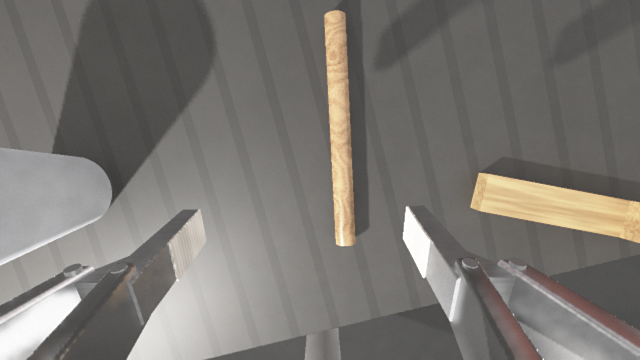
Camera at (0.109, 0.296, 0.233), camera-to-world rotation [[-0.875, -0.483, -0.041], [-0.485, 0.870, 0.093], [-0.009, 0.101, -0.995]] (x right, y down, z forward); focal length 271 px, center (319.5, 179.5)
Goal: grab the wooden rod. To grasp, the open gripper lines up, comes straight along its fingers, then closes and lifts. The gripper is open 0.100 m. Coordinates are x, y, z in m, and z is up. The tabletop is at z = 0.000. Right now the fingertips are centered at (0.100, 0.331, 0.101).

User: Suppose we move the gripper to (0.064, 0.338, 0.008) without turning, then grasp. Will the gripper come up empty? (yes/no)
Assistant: no
